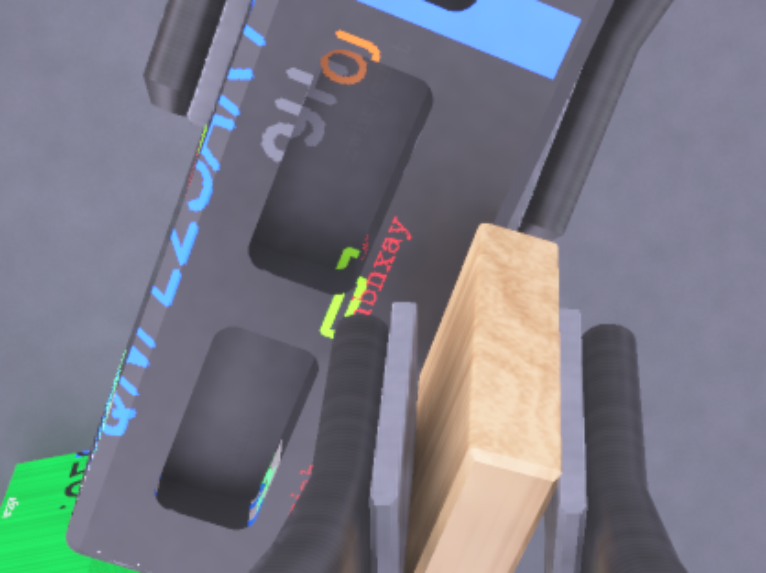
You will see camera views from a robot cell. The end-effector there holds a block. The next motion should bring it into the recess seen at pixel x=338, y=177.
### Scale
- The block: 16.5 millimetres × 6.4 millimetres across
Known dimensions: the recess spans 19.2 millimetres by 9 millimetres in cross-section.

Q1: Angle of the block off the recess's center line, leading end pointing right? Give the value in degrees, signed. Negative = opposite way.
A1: 5
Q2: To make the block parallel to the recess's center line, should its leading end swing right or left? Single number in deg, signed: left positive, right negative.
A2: 5
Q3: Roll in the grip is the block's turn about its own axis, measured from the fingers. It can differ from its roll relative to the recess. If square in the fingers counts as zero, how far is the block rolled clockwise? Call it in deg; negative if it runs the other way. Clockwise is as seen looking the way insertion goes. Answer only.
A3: 17
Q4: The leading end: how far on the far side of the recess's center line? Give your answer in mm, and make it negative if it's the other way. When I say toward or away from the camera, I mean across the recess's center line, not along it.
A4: 11
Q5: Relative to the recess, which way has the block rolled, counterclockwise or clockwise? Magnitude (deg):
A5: Counterclockwise, 5°
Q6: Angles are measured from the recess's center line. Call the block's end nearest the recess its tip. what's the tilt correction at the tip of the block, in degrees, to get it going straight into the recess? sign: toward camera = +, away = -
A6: -9°
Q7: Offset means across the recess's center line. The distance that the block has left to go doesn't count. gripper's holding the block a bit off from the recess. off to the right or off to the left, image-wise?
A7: to the right
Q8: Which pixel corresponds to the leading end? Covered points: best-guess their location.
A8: x=486, y=311
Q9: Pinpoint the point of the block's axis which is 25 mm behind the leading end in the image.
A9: x=477, y=531
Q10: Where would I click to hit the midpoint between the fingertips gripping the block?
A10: x=483, y=382
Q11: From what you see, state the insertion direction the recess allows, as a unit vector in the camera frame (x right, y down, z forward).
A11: [-0.05, -0.53, 0.85]
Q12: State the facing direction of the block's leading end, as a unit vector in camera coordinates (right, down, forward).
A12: [0.04, -0.66, 0.75]
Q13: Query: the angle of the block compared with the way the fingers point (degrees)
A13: 0°
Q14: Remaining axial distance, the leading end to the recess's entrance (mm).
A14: 2 mm
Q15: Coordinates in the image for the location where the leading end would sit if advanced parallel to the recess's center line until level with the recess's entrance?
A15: x=485, y=302
